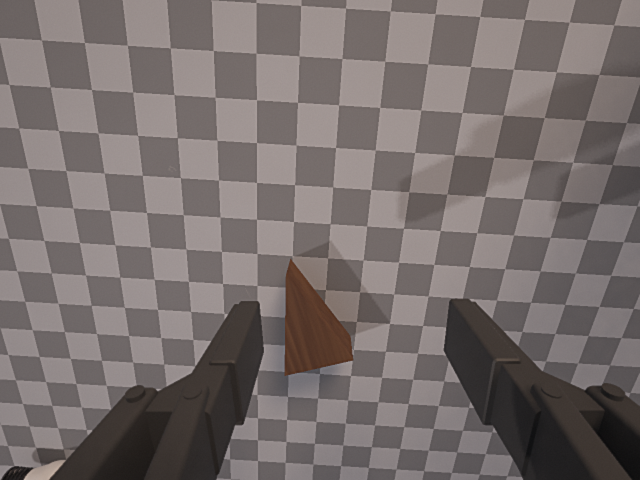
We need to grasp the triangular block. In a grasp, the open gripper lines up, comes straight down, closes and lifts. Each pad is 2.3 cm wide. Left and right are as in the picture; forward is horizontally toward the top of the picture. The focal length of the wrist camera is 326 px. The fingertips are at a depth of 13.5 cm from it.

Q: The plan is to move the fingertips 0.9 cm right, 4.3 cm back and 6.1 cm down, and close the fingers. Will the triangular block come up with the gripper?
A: No

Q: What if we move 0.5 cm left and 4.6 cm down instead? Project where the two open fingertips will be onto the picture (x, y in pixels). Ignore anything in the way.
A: [268, 279] and [406, 278]

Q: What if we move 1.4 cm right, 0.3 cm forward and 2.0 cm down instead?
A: [298, 298] and [461, 296]
